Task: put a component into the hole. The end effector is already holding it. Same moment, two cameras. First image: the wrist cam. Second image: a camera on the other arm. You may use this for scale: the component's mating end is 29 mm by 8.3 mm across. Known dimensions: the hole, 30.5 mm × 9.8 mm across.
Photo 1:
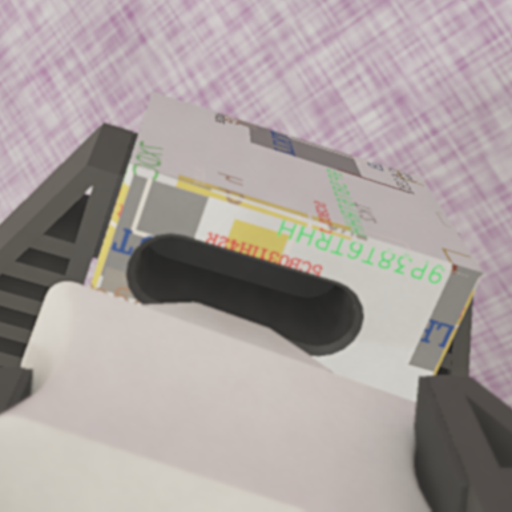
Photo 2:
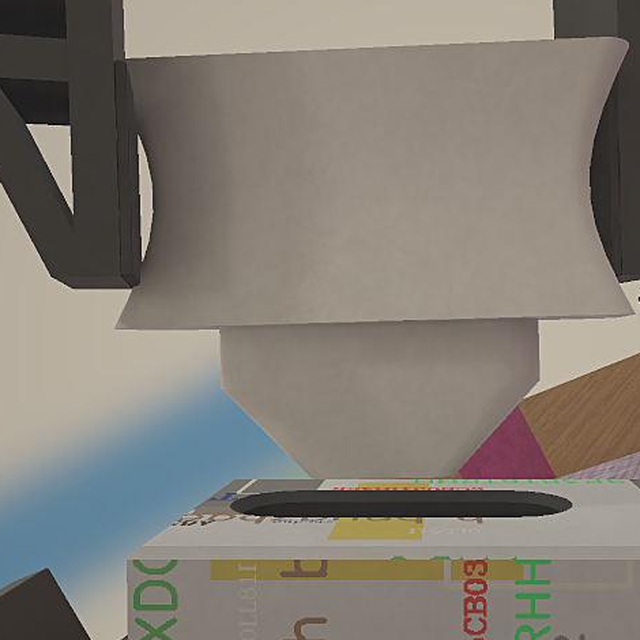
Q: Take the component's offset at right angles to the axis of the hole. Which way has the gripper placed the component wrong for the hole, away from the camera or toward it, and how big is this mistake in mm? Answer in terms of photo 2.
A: Toward the camera, 3.2 mm.
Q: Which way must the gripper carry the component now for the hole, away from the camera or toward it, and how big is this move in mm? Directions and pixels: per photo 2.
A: Away from the camera, 3.2 mm.
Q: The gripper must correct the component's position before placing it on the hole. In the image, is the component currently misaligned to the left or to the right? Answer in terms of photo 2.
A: To the left
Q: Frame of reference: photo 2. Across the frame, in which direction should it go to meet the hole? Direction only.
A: right
